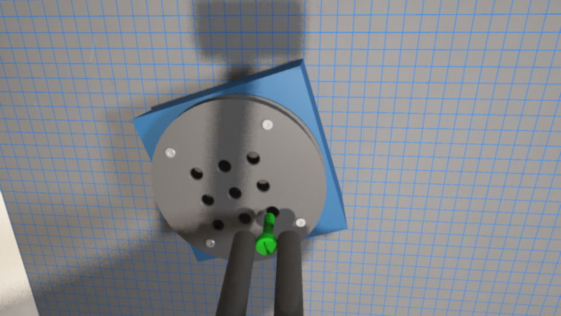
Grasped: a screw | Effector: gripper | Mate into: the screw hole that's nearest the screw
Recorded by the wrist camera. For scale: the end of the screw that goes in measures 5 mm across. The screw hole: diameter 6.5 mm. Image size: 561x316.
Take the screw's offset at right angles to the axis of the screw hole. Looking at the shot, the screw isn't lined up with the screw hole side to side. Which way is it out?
Left
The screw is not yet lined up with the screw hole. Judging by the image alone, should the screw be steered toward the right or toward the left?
Toward the right
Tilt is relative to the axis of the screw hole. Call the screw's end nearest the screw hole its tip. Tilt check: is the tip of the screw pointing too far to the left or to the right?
left
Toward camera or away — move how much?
1.4 mm away from the camera.
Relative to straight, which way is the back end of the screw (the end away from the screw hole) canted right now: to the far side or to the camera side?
Far side
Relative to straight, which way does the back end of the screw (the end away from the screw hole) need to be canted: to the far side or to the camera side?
Camera side
